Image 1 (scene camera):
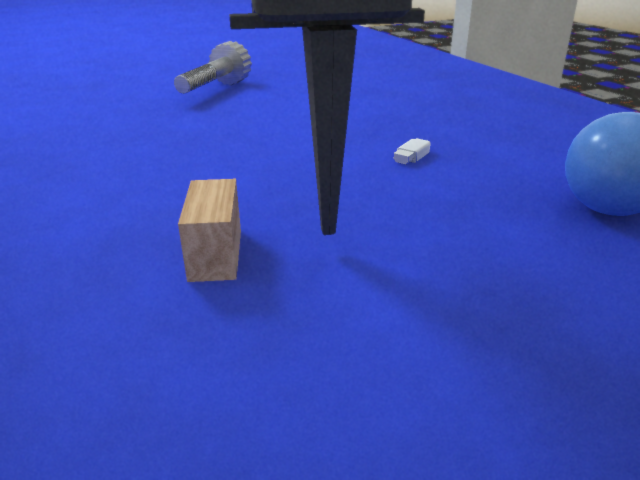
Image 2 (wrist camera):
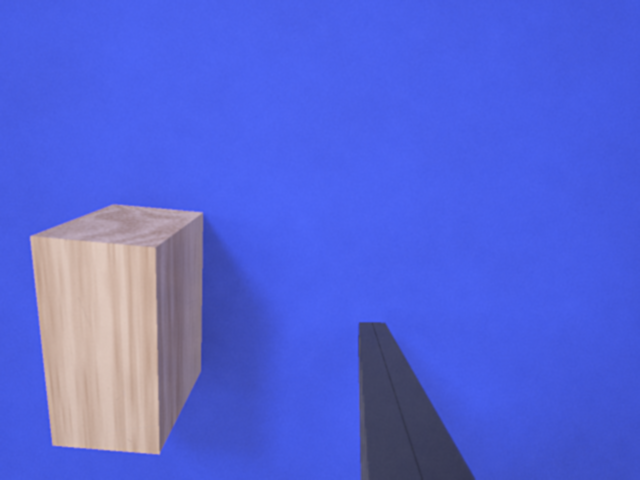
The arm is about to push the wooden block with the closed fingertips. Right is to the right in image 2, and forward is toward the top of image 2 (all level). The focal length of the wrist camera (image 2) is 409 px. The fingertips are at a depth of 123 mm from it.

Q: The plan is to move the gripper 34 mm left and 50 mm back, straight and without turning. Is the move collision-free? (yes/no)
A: yes

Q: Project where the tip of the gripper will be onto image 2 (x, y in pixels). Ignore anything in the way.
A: [264, 462]
